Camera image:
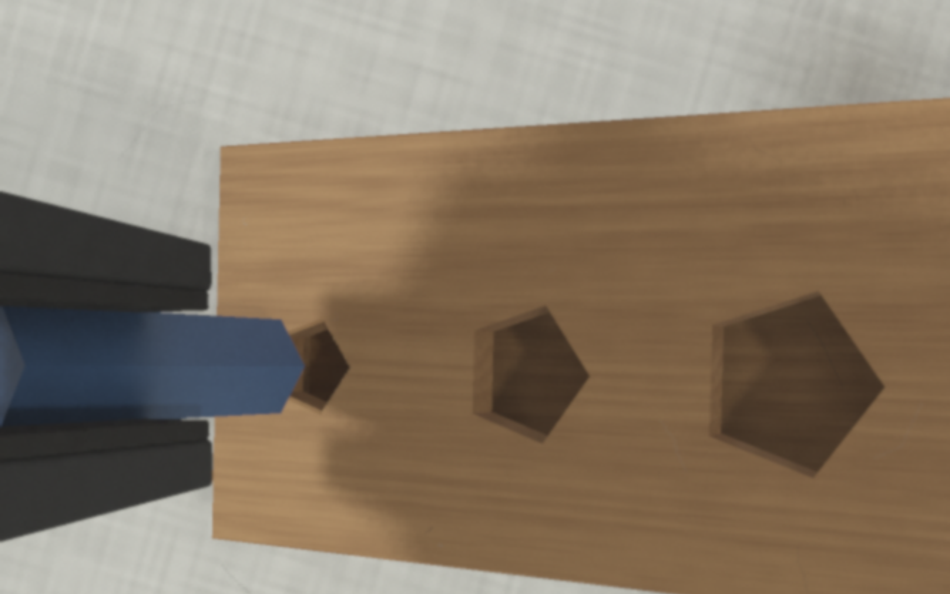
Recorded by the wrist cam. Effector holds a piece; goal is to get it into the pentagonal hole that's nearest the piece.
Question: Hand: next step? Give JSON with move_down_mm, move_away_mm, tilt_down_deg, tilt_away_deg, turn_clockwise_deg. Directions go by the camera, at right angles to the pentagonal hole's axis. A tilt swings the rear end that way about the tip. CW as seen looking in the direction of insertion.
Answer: {"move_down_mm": 0.0, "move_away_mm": 1.3, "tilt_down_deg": 1, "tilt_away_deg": -8, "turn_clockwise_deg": 2}
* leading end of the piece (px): (270, 366)
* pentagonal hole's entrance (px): (309, 366)
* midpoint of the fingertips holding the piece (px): (142, 365)
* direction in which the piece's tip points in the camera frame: [0.46, 0.01, 0.89]
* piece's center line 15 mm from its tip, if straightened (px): (165, 367)
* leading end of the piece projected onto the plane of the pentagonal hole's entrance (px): (317, 366)
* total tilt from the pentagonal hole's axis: 8°
